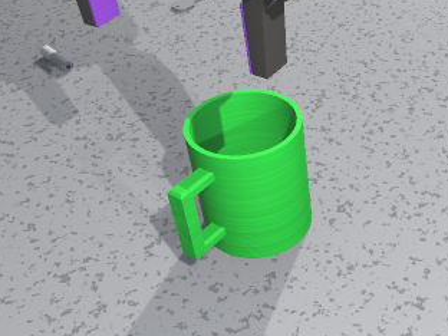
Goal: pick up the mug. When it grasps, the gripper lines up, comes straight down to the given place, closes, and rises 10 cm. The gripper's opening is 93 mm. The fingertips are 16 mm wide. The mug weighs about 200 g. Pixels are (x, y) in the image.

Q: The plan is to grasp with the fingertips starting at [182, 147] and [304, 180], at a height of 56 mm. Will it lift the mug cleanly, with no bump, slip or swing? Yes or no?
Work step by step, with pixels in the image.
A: Way in: clear.
The fingers overlap it by 30 mm from their tips.
Width at the pads: 75 mm
Once gripped, the pads press on it head-on.
Weight: about 200 g
Center of mass: [246, 185], 1 mm horizontally from the middle of where it's gripped
The pads can hold that.
Answer: Yes
